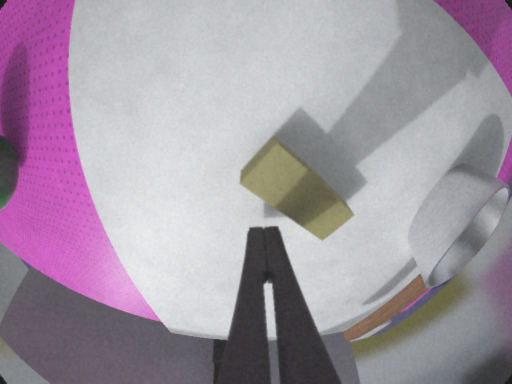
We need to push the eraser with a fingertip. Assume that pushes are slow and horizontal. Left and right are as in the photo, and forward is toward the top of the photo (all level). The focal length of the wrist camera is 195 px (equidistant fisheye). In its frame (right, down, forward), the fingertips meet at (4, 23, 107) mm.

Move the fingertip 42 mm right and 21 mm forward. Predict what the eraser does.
It slides, and turns counterclockwise by about 45° (seen from above).
